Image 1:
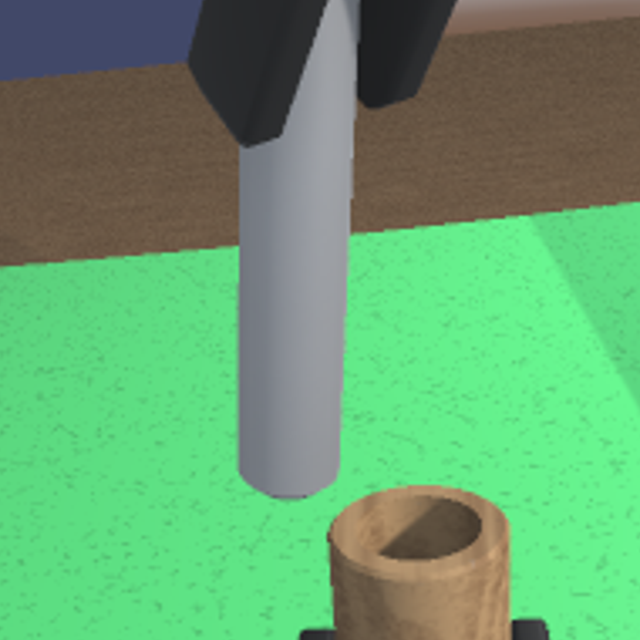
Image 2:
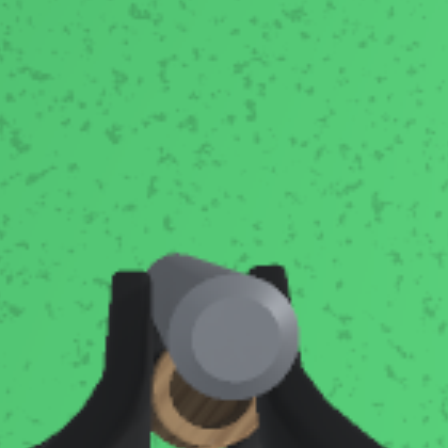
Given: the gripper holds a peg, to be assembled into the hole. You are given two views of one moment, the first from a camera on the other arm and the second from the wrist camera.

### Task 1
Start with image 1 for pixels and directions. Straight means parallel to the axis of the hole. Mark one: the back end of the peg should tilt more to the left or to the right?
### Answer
left

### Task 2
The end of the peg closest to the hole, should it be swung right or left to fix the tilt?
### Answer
It should be swung right.

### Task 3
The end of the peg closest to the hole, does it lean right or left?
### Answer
It leans left.

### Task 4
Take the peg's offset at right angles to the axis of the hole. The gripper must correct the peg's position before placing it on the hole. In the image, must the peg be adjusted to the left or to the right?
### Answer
To the right

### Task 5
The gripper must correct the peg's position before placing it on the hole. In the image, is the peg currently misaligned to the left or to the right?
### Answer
To the left

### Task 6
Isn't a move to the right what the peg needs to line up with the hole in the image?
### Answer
Yes

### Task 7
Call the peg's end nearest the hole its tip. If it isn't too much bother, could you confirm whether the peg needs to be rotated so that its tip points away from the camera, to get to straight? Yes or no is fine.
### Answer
No

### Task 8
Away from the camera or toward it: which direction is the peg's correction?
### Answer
Toward the camera.

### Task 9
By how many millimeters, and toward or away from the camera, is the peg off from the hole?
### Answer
7.9 mm away from the camera.
